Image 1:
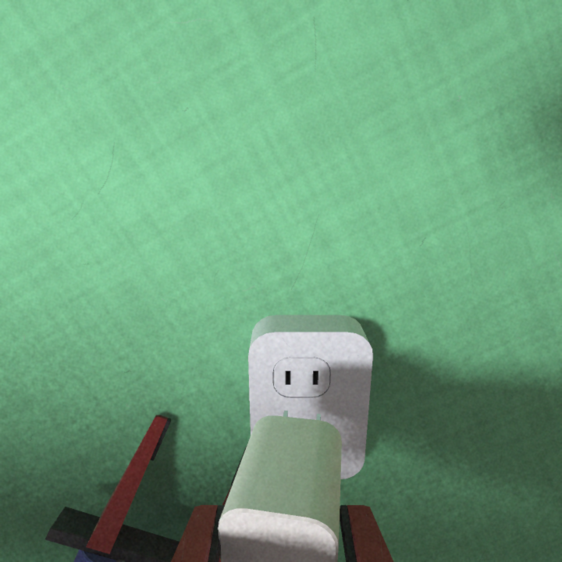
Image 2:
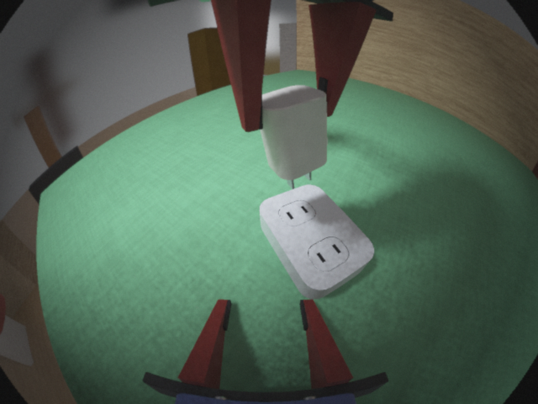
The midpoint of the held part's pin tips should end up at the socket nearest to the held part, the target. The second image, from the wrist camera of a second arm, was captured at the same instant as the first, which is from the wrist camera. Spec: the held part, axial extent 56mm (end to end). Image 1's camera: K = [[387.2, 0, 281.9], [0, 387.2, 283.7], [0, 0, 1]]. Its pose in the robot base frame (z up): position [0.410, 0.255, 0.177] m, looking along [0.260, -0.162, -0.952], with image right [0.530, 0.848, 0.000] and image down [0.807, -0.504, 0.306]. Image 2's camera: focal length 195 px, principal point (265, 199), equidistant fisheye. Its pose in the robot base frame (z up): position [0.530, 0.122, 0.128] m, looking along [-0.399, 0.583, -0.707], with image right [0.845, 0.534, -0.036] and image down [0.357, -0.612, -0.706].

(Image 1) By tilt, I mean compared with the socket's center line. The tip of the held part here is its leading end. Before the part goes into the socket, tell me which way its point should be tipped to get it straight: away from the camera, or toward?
Toward

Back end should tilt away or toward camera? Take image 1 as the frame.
away

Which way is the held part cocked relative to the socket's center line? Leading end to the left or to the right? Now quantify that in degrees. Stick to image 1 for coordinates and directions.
Right, 9 deg

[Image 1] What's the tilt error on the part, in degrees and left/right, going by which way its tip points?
9° right
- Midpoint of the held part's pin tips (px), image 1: (302, 418)
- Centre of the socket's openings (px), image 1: (301, 377)
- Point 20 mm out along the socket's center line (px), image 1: (304, 403)
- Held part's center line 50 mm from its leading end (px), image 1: (280, 533)
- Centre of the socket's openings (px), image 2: (297, 212)
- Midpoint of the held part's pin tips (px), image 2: (299, 182)
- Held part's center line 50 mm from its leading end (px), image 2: (290, 106)
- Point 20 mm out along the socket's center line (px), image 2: (299, 192)
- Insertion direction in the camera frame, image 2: [0.04, 0.71, 0.71]
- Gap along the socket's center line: 29 mm
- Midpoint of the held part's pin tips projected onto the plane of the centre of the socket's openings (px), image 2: (296, 213)
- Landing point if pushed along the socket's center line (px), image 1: (299, 378)
